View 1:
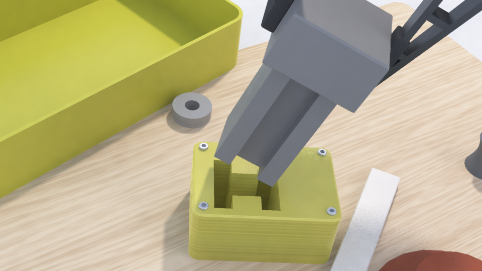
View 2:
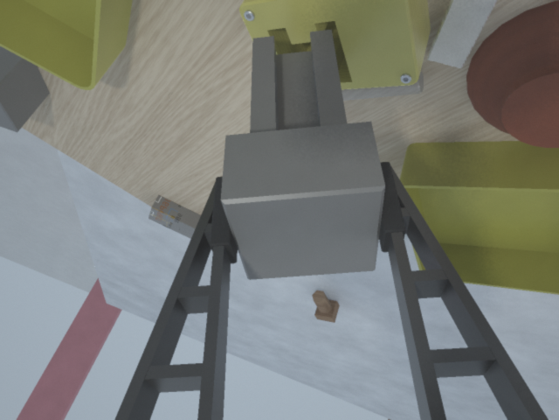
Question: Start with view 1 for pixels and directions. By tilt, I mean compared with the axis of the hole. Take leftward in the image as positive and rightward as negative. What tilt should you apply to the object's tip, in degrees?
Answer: -21°
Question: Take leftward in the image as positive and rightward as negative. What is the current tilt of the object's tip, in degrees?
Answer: 21°
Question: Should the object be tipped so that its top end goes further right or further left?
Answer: left
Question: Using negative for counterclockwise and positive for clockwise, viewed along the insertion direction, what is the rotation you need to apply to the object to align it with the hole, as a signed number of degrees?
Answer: -14°
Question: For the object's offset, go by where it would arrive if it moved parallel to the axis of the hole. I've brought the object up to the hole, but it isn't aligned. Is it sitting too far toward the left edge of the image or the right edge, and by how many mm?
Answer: The left edge, 1.1 mm
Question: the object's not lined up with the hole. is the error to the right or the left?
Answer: to the left
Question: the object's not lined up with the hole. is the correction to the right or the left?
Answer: to the right
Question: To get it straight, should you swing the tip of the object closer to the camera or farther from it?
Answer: farther
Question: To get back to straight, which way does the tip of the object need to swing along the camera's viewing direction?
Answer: Away from the camera
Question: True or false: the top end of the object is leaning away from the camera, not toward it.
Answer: True
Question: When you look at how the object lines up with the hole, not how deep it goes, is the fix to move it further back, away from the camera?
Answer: No
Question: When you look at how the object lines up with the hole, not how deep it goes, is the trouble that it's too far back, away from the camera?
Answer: Yes
